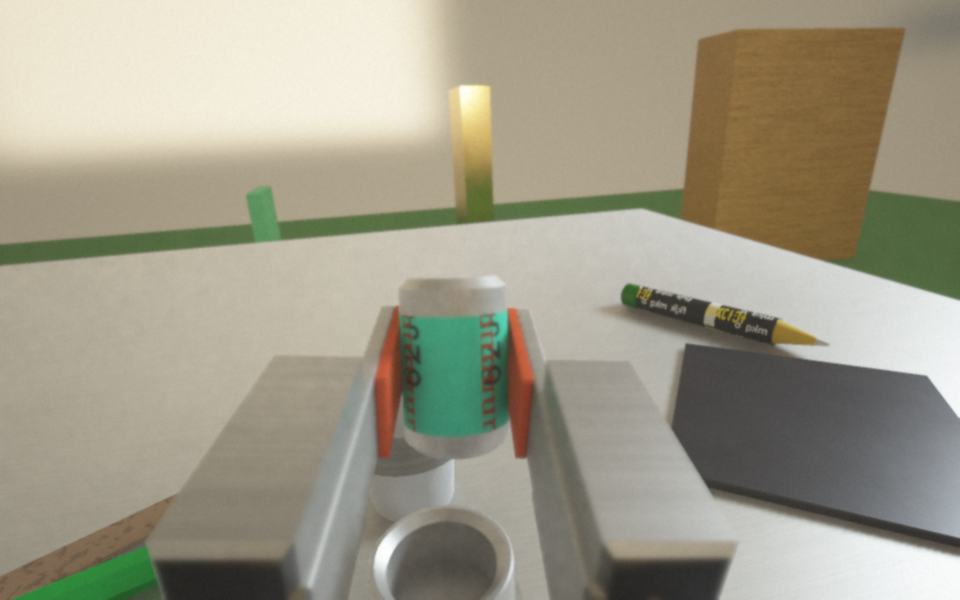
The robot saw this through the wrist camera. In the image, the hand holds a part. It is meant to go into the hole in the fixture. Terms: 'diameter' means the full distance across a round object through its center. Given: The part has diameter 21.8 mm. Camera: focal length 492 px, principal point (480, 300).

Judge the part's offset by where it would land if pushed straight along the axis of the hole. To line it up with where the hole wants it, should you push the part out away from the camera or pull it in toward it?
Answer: Pull in
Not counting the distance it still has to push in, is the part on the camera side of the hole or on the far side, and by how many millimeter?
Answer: On the far side, 9 mm.
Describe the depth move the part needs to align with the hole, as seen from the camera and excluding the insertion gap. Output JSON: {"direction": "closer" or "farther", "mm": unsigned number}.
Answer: {"direction": "closer", "mm": 9}
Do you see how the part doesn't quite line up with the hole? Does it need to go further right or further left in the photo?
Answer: It needs to go further left.
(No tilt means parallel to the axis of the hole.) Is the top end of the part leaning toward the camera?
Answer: No
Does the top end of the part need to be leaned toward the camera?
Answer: Yes
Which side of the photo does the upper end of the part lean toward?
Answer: The right.
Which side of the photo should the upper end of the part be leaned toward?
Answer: The left.
